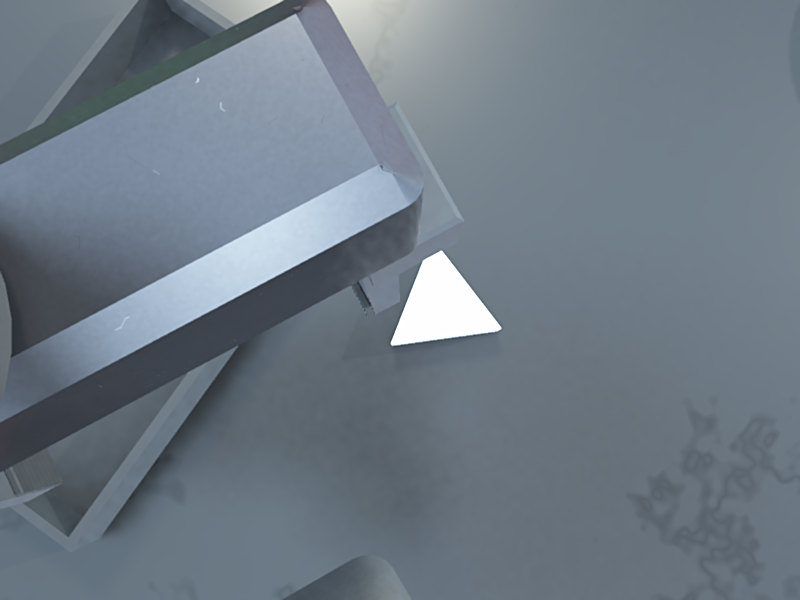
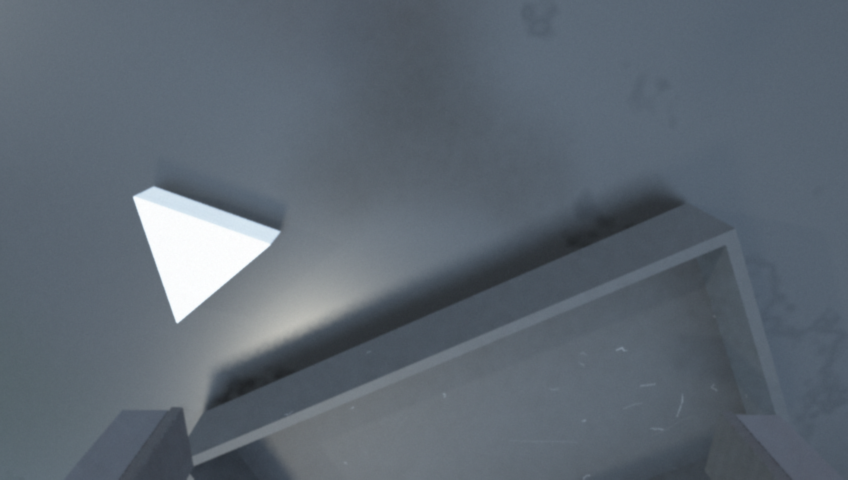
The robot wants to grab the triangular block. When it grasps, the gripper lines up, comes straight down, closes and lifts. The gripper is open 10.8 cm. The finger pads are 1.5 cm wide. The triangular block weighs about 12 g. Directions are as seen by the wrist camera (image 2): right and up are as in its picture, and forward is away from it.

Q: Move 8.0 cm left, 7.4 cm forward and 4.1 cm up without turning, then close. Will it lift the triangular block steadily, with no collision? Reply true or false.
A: true

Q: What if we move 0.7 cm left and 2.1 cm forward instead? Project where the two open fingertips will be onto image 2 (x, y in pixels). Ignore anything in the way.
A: [198, 404] and [634, 407]

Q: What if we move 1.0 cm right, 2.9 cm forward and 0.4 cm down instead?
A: [280, 408] and [687, 411]

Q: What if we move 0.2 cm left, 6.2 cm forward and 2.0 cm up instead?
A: [273, 301] and [598, 304]

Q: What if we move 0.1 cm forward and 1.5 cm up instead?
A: [192, 361] and [706, 366]

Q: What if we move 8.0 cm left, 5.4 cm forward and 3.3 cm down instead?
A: [17, 472] and [360, 474]
